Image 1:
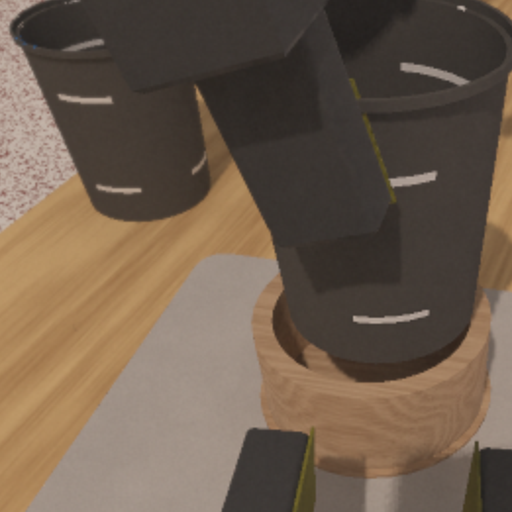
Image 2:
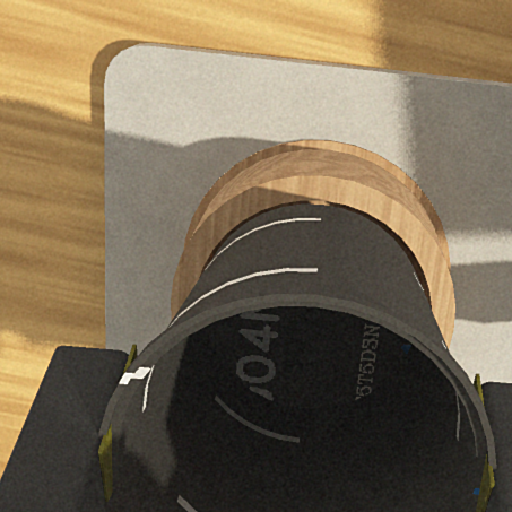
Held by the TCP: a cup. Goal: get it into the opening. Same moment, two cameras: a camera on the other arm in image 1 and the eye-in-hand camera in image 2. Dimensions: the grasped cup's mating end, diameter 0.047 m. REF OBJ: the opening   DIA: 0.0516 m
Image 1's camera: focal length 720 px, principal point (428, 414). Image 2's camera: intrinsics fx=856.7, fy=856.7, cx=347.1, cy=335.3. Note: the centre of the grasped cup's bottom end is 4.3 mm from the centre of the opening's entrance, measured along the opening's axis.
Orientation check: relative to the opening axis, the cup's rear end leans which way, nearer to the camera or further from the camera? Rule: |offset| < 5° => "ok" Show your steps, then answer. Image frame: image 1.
If it were straight, the cup would be seen about 51° from end-on
It's seen about 51° from end-on
Its rear end leans 51 - 51 = 0°
So: ok

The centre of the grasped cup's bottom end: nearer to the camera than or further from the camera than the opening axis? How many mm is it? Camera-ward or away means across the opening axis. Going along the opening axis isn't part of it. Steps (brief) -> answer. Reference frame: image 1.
Image 1: leading end at (382, 299), opening at (372, 312)
Image 2: leading end at (311, 312), opening at (313, 316)
Let g be the gap along the axis, d the offset away from image 1's camera, and s the offset to the right in image 1
s ≈ 2.6 mm
In image 1 it looks 3.1 mm out along the axis: 0.77 g + 0.64 d - 0.01 s = 3.1
In image 2 it looks -0.4 mm across the axis (right is positive): -0.97 d - 0.26 s = -0.4
Solving: g = 4.3 mm, d = -0.3 mm
So: nearer, 0.3 mm
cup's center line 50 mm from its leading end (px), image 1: (373, 106)
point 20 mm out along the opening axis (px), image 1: (368, 247)
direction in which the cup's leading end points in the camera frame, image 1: [-0.01, 0.67, 0.74]
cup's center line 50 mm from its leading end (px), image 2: (301, 430)
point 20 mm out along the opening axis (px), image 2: (310, 355)
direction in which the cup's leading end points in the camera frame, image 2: [-0.01, -0.40, 0.92]
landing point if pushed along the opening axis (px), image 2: (312, 304)
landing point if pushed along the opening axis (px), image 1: (382, 312)
